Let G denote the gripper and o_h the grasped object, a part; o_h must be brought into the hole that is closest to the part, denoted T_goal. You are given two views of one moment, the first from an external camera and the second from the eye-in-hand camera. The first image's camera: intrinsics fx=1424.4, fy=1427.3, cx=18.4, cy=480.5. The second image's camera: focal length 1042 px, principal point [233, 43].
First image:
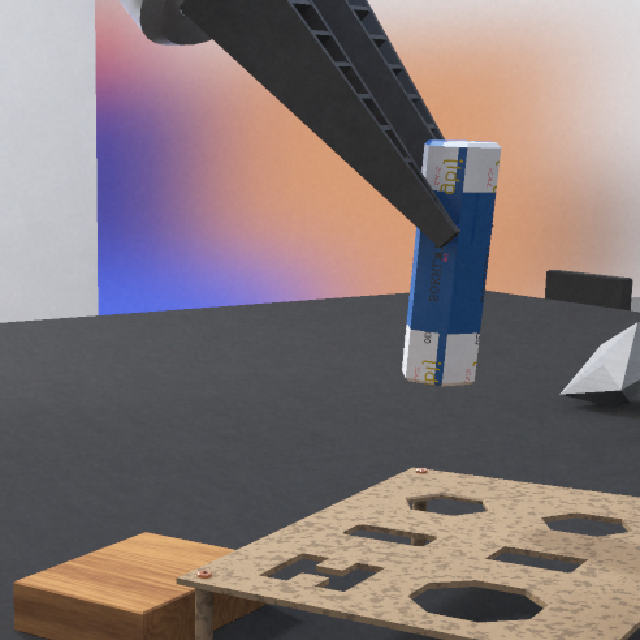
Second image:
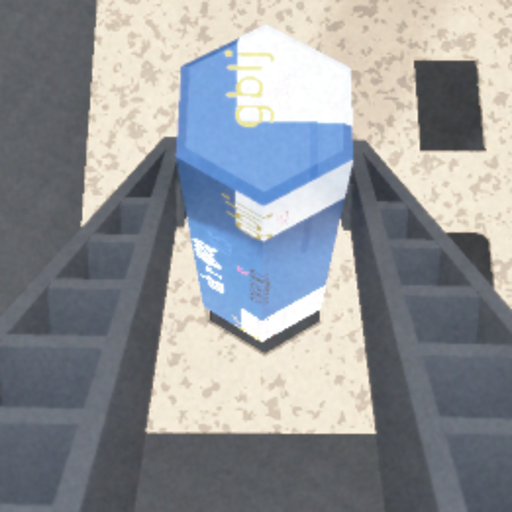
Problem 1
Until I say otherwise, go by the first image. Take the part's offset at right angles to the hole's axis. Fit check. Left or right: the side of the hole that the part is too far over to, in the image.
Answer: Left

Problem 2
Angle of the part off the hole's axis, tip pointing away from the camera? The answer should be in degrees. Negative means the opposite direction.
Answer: 1.4

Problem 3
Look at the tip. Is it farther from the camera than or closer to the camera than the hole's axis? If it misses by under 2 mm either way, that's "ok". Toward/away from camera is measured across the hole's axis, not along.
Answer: Farther

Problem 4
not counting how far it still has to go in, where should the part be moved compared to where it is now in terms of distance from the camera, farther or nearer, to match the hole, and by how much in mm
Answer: nearer, 3 mm

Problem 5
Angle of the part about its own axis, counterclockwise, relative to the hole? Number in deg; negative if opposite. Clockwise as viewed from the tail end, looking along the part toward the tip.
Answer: -0.9
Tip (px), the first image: [437, 379]
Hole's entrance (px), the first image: [447, 504]
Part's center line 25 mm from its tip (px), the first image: [445, 300]
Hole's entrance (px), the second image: [265, 288]
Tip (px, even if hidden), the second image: [262, 275]
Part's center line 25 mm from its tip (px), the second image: [262, 233]
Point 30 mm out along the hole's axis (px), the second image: [265, 257]
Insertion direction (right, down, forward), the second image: [0.02, 0.42, 0.91]
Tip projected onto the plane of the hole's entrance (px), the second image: [261, 315]
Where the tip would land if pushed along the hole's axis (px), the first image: [431, 501]

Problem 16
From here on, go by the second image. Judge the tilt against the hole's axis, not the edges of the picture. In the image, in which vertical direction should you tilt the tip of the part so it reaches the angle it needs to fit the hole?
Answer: Up

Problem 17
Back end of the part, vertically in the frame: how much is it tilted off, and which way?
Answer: 3.6°, up
